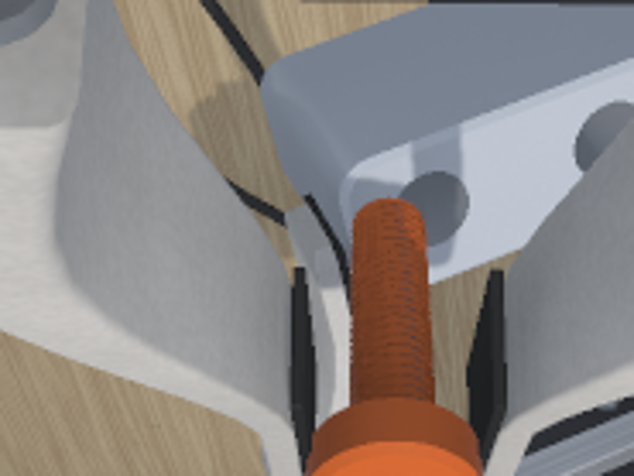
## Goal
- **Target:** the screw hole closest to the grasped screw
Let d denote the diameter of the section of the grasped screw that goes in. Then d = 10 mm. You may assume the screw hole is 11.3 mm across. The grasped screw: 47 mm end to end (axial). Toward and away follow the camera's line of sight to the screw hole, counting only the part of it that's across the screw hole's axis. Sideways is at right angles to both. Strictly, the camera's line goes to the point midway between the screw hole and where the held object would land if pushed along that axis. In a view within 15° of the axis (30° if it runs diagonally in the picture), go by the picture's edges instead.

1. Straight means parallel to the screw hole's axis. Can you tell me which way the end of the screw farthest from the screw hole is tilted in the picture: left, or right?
Left
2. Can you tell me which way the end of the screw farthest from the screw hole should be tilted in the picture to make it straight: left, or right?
Right
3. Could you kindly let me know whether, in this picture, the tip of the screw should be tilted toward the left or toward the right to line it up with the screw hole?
The tip should be tilted toward the left.
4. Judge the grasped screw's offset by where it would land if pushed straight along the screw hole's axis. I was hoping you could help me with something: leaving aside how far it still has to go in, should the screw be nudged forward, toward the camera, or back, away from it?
back
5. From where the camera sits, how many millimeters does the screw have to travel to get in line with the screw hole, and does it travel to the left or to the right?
5.7 mm, to the right
